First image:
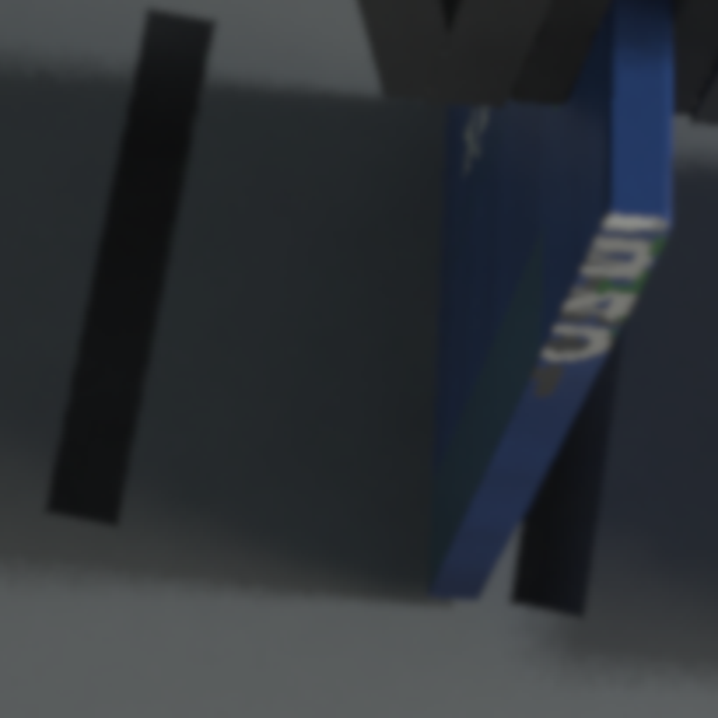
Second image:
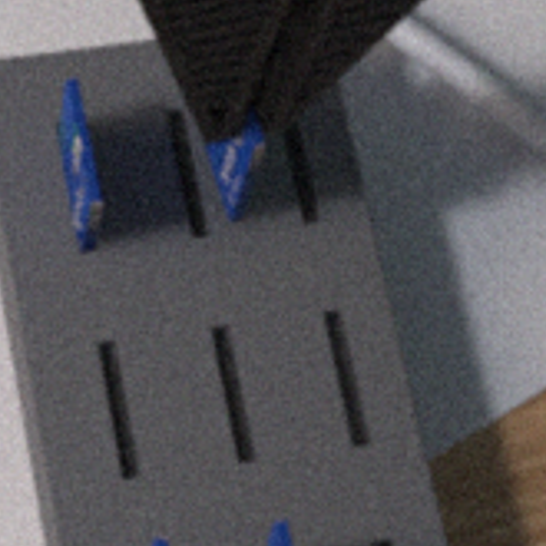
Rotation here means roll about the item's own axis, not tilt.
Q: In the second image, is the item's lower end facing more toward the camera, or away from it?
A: away

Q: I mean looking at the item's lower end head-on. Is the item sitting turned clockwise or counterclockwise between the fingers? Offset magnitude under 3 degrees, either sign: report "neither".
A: neither
